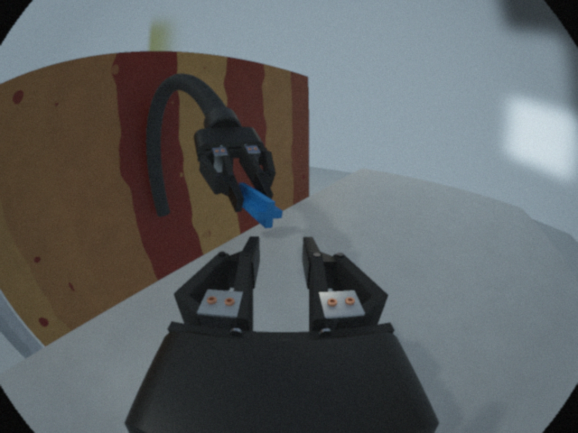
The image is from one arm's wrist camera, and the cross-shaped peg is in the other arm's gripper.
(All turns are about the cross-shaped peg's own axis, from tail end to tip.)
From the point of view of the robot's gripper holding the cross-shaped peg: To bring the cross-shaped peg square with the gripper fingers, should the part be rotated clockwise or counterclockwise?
Clockwise

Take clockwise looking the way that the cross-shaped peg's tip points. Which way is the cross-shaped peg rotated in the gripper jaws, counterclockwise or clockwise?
Counterclockwise

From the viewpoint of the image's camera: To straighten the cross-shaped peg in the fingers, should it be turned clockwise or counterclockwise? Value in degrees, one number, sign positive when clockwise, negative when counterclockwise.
-7

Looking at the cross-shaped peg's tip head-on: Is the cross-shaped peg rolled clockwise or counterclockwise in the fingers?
Clockwise
